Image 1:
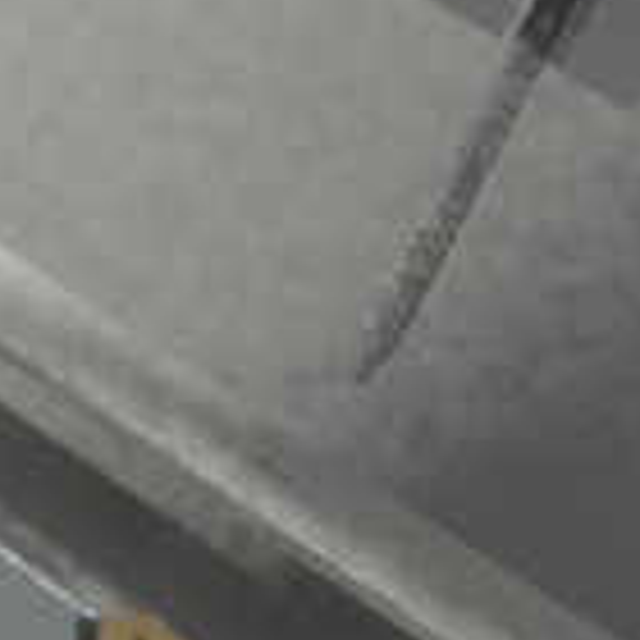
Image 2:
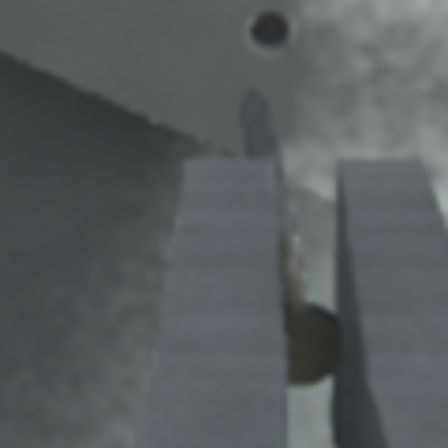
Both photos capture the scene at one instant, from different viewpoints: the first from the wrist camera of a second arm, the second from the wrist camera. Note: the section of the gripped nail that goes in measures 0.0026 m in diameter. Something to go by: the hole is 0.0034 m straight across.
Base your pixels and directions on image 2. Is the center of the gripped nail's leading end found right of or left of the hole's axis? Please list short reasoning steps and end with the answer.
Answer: Tip at [250, 87], hole at [270, 34]
Gap along the axis ≈ 8.3 mm
Pushed straight in, it lands at [241, 38]
Its miss has a component of 29.6 px left
Scale that way ≈ 11.95 px/mm
Offset = 29.6 / 11.95 = 2.5 mm
Answer: Left
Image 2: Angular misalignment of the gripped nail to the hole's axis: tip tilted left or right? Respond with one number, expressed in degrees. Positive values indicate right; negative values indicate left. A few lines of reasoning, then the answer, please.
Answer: Tip at [250, 87]
30 mm back along its center line: [293, 312]
If it were straight, that would be at [293, 312]
The difference has a component of 0.0 px left
At about 15.2 px/mm, that's 0.0 / 15.2 = 0.0 mm
Its back end leans asin(0.0 / 30) = 0° that way
Answer: 0
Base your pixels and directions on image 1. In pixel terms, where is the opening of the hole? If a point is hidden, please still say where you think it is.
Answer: [277, 468]
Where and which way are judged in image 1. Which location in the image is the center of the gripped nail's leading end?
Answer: [359, 382]
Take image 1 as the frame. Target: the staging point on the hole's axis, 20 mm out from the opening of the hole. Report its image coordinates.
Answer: [402, 223]
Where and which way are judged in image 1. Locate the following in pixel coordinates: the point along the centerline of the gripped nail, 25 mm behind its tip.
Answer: [519, 70]
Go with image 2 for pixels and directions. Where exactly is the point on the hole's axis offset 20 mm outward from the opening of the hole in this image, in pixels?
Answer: [298, 160]
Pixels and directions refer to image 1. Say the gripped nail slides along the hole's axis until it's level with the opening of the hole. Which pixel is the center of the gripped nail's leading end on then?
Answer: [308, 482]
